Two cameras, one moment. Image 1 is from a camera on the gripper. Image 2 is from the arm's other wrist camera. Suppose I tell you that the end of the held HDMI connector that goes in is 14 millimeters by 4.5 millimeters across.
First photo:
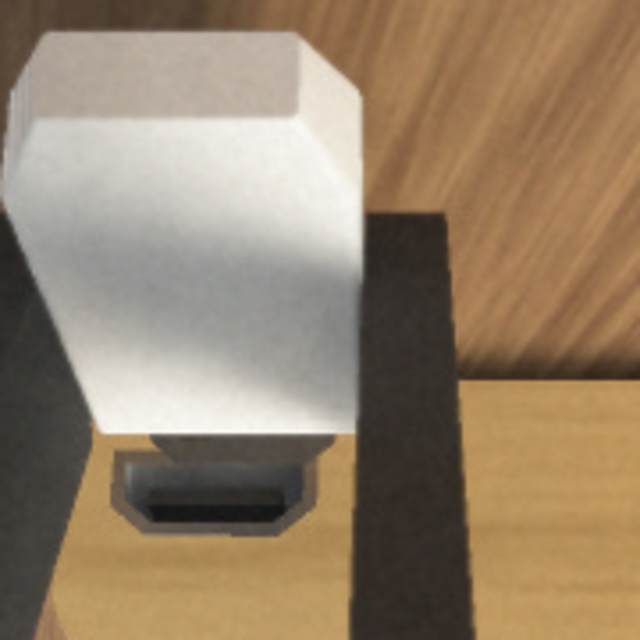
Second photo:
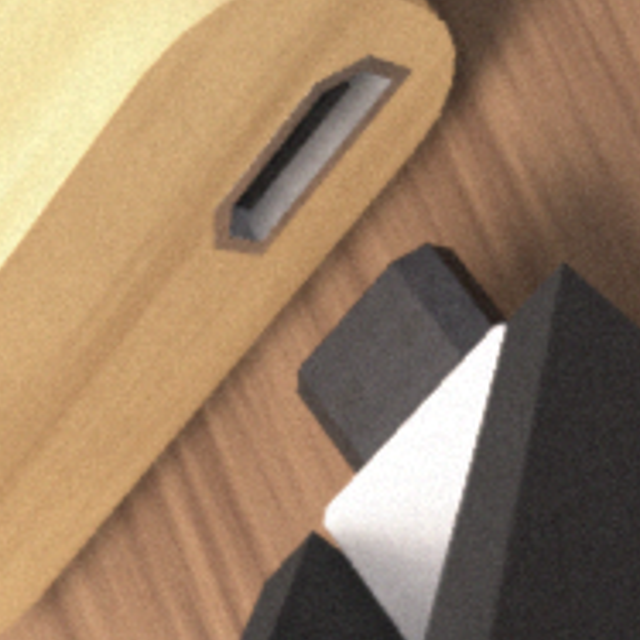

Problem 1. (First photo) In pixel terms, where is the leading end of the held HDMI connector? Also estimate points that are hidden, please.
(243, 438)
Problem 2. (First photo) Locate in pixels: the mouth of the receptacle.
(213, 492)
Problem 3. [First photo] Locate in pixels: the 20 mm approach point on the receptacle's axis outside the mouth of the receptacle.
(183, 385)
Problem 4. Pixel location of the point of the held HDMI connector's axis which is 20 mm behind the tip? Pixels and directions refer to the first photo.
(218, 317)
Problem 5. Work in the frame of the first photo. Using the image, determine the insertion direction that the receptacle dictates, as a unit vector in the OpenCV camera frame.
[0.03, 0.42, 0.91]
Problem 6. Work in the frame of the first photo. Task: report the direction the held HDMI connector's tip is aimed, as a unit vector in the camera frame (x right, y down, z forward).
[0.02, 0.40, 0.92]
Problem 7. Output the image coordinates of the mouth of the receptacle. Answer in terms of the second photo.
(300, 156)
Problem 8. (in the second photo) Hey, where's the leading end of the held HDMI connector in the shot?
(363, 317)
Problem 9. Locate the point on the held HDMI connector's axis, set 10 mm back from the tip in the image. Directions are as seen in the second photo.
(449, 433)
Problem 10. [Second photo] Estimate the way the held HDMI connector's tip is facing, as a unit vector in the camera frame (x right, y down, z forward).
[-0.59, -0.78, 0.23]
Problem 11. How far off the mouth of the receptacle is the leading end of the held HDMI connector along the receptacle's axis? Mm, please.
11.1 mm
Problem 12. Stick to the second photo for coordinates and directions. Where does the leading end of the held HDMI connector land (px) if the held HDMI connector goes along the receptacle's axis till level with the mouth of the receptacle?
(268, 195)
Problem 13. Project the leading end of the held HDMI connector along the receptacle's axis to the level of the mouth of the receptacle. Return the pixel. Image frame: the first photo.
(255, 493)
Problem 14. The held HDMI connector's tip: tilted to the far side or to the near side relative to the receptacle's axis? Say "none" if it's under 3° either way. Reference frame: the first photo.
none
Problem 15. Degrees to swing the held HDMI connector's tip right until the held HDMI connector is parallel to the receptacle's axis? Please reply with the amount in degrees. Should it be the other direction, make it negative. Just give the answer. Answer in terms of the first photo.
0
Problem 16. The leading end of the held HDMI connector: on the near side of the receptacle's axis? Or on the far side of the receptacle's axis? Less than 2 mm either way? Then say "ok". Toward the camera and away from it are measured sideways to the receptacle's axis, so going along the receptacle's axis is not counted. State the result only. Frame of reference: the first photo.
ok
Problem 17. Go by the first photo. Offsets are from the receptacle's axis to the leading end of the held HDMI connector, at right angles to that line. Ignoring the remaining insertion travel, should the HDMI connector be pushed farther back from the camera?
Yes.
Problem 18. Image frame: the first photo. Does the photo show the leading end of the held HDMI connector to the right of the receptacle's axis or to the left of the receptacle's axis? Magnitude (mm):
3.3 mm right
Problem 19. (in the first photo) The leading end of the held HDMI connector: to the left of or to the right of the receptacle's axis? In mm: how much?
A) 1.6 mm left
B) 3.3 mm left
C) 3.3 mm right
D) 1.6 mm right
C
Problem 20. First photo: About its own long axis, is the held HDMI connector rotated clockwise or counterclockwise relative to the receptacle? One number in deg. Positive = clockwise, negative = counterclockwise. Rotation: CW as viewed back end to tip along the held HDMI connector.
0
